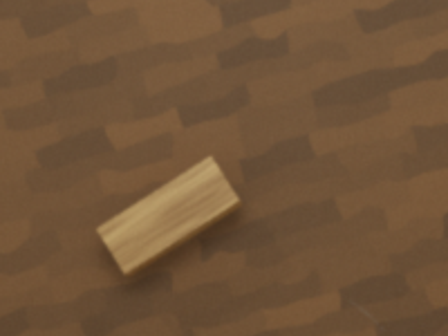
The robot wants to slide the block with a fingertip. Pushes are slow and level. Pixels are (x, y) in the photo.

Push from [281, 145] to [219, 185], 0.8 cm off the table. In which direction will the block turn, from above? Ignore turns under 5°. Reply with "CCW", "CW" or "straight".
straight

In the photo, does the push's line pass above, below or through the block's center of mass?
Through it

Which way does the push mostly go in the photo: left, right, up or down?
left
